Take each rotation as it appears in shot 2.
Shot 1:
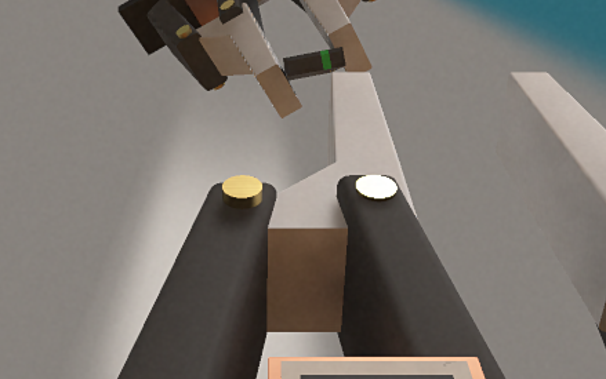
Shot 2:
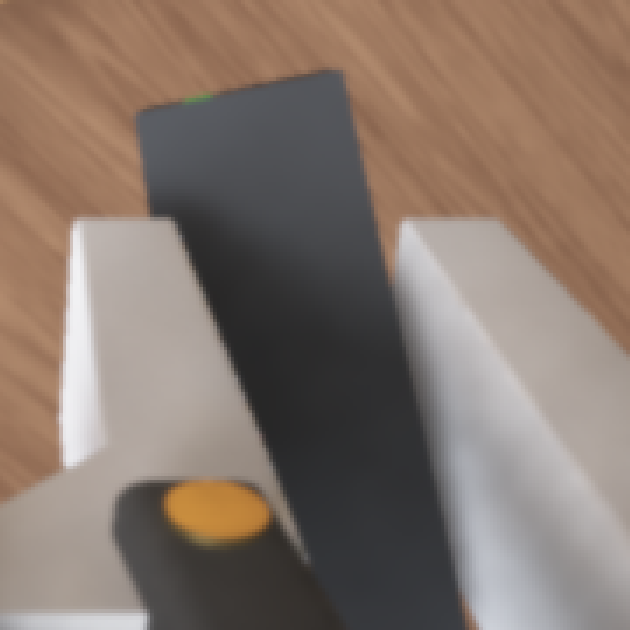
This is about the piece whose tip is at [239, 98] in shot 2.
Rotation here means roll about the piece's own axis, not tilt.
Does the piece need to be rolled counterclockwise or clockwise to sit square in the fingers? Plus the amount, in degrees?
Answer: 19° clockwise
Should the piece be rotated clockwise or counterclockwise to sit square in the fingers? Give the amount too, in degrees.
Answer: 19° clockwise
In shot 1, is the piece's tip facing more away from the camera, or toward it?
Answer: toward
